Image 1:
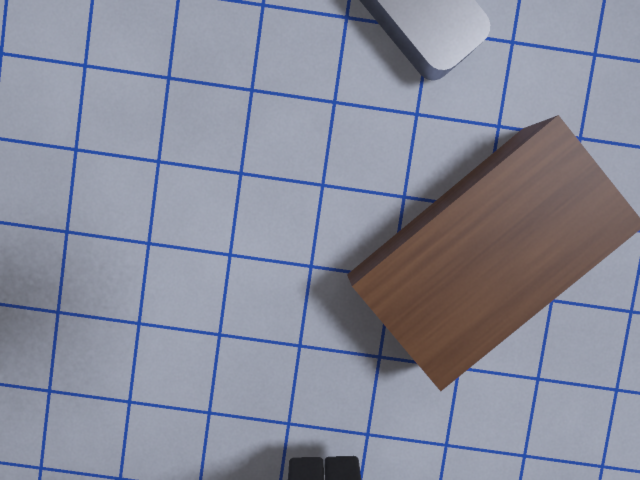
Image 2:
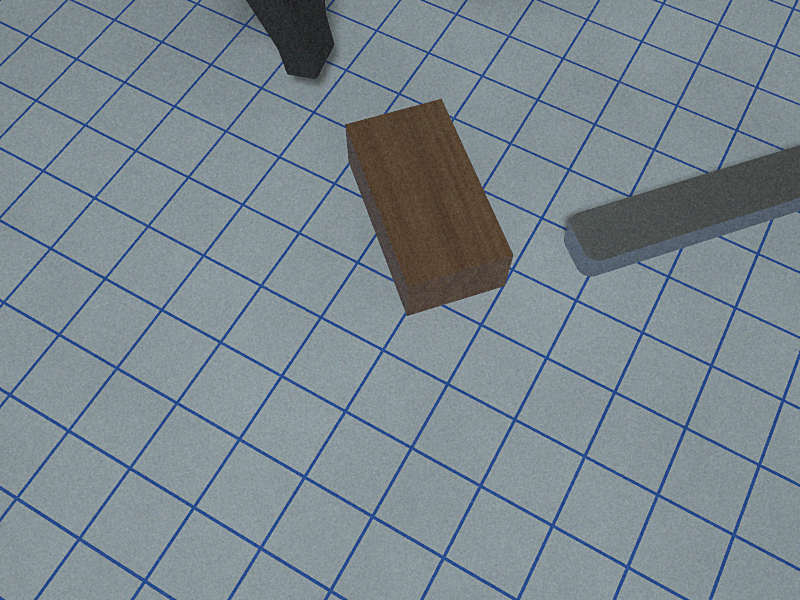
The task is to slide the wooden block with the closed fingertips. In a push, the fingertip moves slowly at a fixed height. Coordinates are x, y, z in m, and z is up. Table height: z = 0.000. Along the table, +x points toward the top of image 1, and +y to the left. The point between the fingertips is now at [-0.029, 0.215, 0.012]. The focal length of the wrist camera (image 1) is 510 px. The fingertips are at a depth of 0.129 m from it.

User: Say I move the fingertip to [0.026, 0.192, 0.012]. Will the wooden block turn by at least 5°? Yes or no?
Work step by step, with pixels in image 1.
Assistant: The push goes from [324, 476] to [417, 258].
In image 1, it goes mostly up.
The center of mass is at [484, 251].
The push's line passes left of the center of mass.
Pushing up, left of the center of mass, turns it clockwise.
Answer: Yes

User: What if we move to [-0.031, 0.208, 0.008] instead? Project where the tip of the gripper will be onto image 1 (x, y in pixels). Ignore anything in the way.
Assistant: [352, 475]
